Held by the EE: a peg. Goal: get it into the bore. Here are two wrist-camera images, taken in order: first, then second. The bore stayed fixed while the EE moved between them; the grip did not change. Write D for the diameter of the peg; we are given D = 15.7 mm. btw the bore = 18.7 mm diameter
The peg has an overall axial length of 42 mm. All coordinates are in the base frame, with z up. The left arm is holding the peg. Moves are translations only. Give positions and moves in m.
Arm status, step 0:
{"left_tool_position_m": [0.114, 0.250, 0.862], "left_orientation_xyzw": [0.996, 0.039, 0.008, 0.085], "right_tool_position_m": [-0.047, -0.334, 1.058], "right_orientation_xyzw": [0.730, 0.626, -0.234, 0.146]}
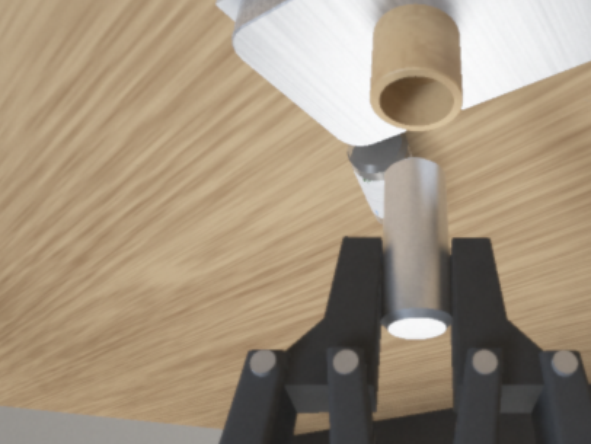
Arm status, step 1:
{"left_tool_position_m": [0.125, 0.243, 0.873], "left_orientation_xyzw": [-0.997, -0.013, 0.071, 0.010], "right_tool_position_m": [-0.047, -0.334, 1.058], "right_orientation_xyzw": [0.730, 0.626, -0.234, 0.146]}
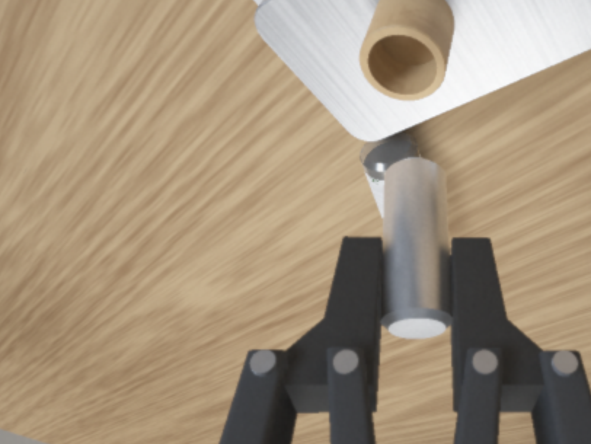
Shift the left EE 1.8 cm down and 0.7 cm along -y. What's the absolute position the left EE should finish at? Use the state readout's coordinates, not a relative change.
[0.125, 0.236, 0.855]
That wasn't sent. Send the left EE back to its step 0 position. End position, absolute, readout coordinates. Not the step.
[0.114, 0.250, 0.862]
